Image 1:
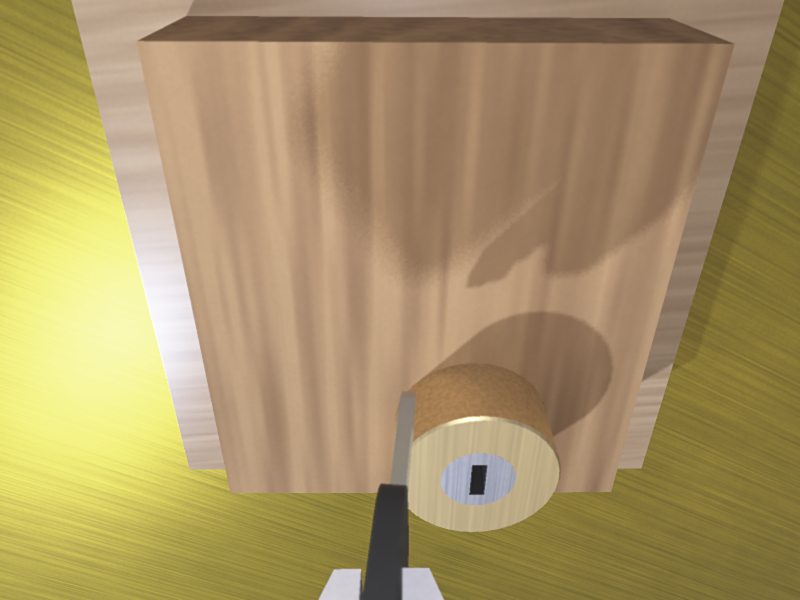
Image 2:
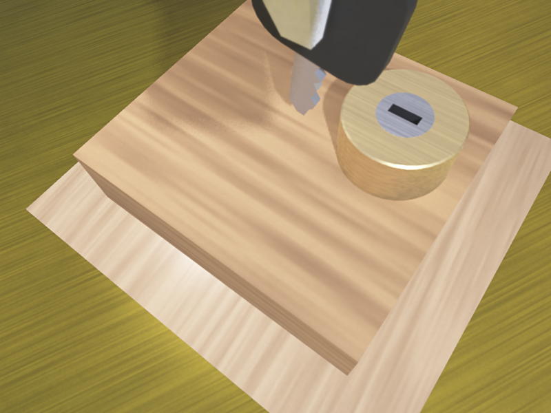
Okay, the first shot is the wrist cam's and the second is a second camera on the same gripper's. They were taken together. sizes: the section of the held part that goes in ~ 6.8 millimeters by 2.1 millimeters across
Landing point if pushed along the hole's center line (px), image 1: x=409, y=393
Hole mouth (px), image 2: x=404, y=114
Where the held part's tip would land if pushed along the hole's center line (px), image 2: x=302, y=111
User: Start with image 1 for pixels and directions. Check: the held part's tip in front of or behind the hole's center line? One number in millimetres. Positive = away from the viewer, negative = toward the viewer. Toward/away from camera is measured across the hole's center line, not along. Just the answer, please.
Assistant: -20.4
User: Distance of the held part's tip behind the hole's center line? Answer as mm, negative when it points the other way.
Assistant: -20.4
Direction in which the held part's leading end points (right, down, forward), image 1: [0.09, -0.68, 0.73]
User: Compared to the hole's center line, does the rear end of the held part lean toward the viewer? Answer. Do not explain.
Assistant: No
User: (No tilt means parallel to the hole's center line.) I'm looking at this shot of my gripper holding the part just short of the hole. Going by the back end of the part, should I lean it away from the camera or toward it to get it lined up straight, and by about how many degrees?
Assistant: Toward the camera, 10°
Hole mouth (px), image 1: x=478, y=479
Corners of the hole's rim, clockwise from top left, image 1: x=471, y=464, x=487, y=464, x=484, y=494, x=469, y=494
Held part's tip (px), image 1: x=409, y=395
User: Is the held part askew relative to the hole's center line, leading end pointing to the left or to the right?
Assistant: Right
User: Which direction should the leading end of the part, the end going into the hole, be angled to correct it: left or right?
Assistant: left
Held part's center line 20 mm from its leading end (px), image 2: x=313, y=53
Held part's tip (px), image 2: x=302, y=110
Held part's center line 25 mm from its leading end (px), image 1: x=392, y=556
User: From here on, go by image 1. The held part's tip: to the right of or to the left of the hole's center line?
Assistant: Left
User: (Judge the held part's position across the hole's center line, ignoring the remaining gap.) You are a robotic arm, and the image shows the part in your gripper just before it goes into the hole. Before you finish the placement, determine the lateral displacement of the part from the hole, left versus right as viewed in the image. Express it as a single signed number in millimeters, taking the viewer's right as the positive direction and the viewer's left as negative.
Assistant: -9.7 mm
